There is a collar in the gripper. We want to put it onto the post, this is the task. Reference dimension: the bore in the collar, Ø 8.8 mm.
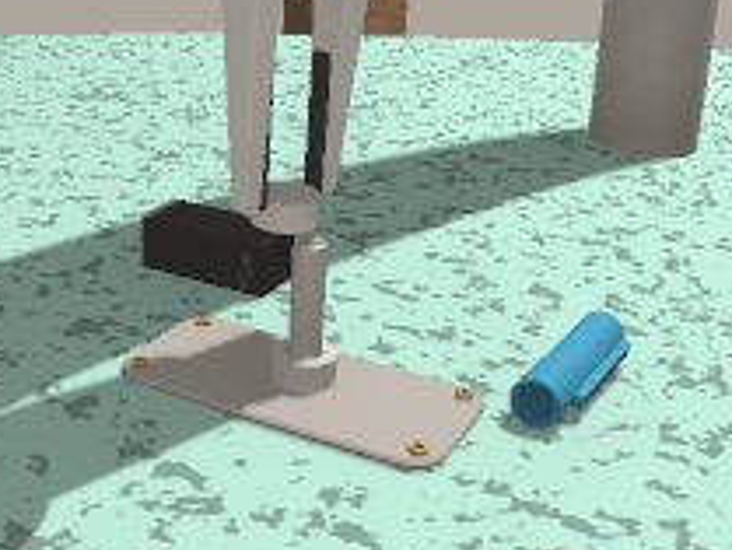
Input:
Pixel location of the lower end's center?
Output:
[283, 220]

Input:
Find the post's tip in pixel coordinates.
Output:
[311, 240]

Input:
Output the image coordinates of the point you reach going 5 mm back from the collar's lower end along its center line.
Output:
[285, 200]

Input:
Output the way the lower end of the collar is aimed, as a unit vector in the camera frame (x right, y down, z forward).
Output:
[-0.12, 0.91, 0.39]

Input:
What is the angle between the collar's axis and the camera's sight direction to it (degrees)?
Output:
67 degrees

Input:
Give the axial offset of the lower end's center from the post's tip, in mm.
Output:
2.2 mm

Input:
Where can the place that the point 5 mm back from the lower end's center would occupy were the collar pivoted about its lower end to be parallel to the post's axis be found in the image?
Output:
[284, 199]

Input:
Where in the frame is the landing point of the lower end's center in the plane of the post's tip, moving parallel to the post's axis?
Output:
[282, 230]

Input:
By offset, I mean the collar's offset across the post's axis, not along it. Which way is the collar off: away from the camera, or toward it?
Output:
away

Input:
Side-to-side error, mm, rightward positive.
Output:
-6.5 mm

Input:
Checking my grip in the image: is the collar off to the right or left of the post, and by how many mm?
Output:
Left, 6.5 mm
